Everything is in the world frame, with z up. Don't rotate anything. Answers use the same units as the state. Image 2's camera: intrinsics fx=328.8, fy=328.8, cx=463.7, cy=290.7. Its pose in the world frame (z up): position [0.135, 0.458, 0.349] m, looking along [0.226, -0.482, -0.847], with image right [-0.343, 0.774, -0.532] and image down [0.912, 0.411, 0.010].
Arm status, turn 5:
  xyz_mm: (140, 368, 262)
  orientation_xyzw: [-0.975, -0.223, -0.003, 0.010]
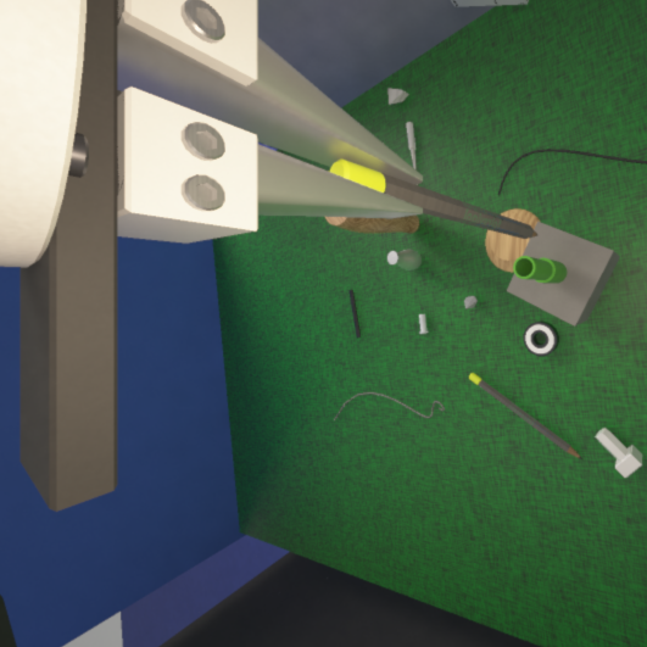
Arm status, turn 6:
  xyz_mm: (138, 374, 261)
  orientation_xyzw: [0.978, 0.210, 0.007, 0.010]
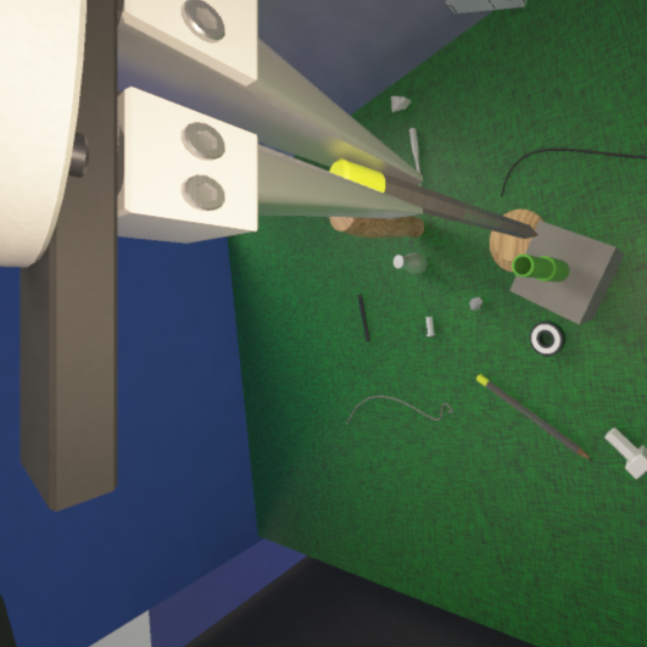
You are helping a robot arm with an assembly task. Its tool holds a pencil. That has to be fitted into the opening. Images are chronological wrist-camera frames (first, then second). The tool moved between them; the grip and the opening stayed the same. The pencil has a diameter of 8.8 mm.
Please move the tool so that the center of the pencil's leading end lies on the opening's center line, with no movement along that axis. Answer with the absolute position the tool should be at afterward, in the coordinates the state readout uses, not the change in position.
(160, 372, 261)
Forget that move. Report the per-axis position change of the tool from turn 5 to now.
(-2, 6, -1)
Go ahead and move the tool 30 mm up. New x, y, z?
(138, 374, 291)
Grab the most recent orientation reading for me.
[0.978, 0.210, 0.007, 0.010]
